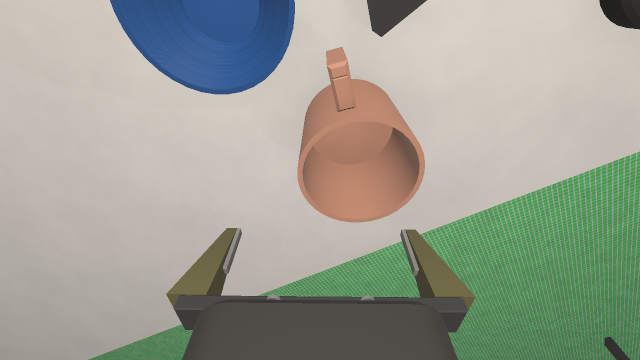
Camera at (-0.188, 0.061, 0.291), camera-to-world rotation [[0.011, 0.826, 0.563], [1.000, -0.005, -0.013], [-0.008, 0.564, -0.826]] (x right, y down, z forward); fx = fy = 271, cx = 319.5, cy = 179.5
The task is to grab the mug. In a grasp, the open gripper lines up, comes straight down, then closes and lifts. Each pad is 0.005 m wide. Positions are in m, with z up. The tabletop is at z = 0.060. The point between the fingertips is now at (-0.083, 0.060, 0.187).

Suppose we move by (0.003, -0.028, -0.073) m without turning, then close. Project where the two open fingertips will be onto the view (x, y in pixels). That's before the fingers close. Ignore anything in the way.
(229, 165) and (340, 165)

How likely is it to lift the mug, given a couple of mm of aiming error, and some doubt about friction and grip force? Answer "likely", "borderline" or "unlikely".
likely
